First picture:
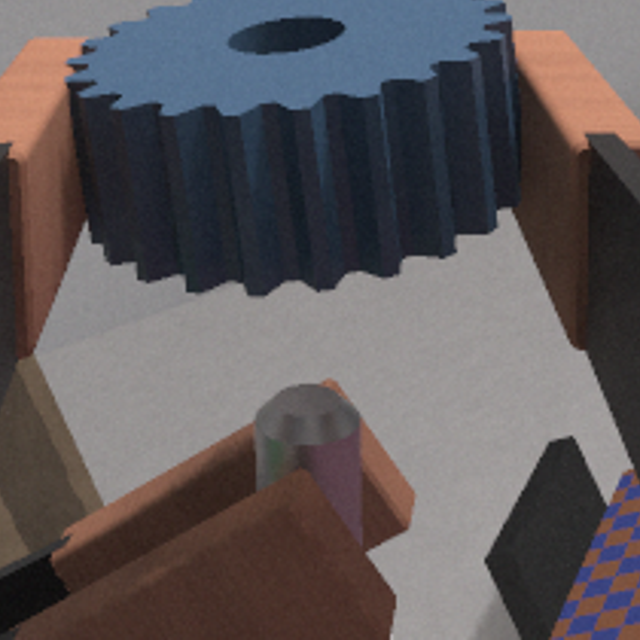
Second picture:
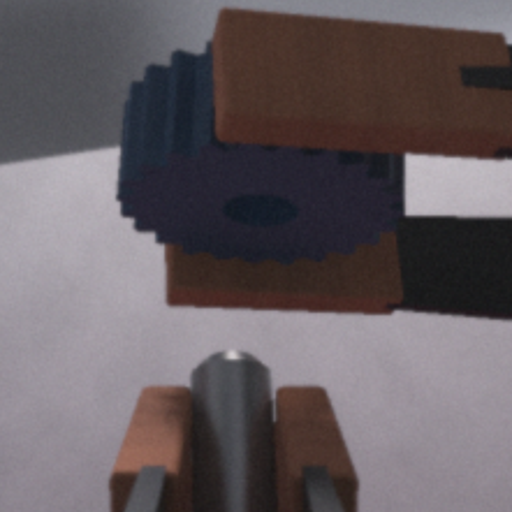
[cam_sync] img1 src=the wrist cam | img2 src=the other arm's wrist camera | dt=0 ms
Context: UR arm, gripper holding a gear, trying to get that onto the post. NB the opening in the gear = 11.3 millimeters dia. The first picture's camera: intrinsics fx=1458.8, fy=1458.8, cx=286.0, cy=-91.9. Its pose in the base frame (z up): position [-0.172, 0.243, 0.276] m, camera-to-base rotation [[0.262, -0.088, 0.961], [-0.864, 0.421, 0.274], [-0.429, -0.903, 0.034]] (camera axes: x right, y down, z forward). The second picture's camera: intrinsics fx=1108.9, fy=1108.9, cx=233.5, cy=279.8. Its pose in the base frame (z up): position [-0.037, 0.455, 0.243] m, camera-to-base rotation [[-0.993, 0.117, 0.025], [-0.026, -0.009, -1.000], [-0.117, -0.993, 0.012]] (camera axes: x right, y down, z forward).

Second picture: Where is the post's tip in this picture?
(230, 360)
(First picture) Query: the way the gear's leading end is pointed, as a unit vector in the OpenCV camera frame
[0.13, 0.97, 0.20]
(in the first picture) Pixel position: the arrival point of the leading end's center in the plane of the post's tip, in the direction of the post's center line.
(310, 425)
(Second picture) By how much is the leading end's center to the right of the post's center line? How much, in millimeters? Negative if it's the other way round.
5.2
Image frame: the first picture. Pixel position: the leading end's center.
(307, 191)
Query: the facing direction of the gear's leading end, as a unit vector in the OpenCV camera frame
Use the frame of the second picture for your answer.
[-0.04, 0.93, -0.36]
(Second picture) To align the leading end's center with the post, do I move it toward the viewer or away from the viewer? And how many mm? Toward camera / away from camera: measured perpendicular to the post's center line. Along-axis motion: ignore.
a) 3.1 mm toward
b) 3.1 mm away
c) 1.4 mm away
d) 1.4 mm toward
d
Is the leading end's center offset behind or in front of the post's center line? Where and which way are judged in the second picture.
Behind
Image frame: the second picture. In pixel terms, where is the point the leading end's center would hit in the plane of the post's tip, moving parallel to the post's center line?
(268, 363)
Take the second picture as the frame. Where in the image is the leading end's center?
(260, 210)
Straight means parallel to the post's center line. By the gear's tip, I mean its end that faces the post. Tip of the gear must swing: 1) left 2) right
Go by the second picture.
2
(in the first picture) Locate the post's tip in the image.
(307, 400)
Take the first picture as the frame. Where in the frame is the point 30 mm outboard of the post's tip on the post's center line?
(303, 119)
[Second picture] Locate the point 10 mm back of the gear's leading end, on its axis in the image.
(262, 150)
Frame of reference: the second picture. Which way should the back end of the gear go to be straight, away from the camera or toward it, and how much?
Away from the camera, 6 degrees.
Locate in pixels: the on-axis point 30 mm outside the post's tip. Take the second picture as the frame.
(224, 174)
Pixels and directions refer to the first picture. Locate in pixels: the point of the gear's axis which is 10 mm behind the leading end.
(294, 94)
